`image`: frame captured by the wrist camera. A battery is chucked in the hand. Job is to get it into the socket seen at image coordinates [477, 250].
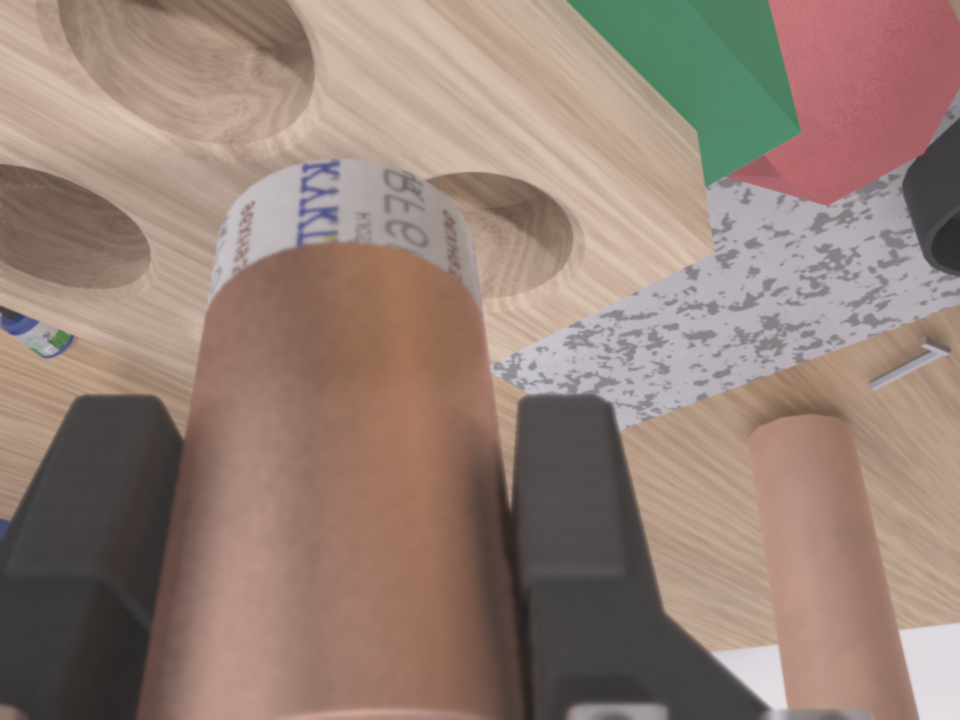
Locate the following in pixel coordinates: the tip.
(349, 261)

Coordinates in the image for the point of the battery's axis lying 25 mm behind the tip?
(347, 416)

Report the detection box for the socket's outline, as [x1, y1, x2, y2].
[381, 181, 573, 306]

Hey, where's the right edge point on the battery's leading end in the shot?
(473, 265)

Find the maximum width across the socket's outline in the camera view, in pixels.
192

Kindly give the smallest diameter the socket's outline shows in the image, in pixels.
125

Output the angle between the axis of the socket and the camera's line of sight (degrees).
50

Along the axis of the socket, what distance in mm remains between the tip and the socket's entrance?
24.0 mm

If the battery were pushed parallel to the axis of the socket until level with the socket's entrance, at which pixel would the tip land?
(371, 134)

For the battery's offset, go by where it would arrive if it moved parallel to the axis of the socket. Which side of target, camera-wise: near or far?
Near.

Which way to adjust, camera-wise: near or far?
Far.

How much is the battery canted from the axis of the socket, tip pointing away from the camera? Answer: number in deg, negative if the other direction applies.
8

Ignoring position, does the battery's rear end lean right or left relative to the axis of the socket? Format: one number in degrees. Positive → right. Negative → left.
7
